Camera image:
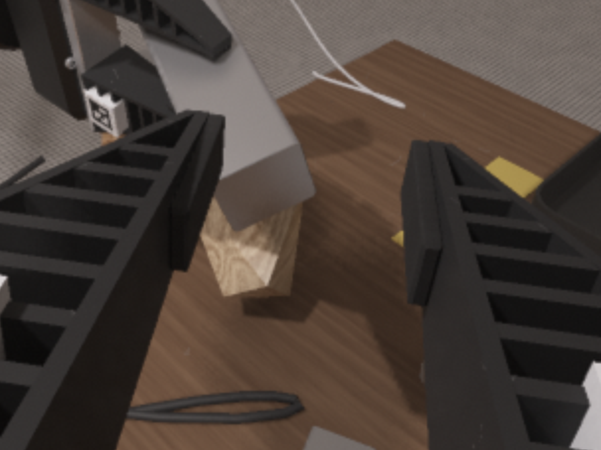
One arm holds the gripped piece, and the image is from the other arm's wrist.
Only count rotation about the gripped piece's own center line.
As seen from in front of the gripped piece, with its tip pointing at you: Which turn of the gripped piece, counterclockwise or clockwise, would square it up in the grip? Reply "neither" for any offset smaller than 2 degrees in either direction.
Clockwise

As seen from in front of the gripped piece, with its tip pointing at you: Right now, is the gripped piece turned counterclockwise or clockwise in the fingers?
Counterclockwise
